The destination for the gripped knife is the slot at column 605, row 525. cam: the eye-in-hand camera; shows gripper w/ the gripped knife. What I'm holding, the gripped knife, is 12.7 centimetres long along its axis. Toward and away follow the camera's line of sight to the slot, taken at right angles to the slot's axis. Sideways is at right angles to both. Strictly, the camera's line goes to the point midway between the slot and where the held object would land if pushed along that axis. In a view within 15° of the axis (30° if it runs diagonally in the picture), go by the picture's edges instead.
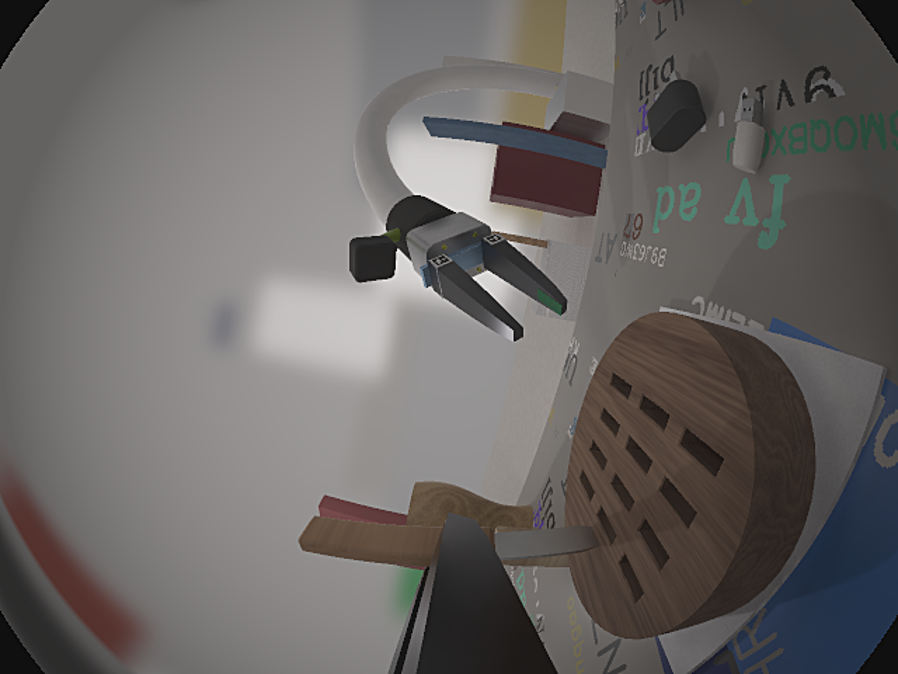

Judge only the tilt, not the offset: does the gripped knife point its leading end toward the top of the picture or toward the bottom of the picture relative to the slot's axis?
Up
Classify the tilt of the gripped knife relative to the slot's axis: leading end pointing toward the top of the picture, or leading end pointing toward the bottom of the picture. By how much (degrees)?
8° up
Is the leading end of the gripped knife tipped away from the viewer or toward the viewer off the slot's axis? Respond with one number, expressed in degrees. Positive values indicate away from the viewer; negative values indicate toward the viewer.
-8
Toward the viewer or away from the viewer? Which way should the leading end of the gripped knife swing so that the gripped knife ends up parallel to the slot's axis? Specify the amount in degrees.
8° away
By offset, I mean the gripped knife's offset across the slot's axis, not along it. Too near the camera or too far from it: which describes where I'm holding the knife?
Too far from it.
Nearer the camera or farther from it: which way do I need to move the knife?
Nearer the camera.
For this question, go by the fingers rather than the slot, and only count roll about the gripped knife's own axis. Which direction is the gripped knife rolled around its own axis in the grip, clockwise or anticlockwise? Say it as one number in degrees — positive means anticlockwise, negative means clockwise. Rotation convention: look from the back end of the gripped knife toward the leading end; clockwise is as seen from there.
-11
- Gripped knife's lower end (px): (595, 535)
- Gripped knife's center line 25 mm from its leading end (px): (538, 543)
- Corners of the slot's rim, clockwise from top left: (600, 505), (615, 535), (610, 545), (596, 515)
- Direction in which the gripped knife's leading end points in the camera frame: [1.00, -0.03, -0.07]
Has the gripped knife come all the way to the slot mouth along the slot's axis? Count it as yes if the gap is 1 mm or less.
Yes
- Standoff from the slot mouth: 0 mm
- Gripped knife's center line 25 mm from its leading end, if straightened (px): (541, 535)
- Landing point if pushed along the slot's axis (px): (595, 535)
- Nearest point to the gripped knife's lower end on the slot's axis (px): (605, 525)
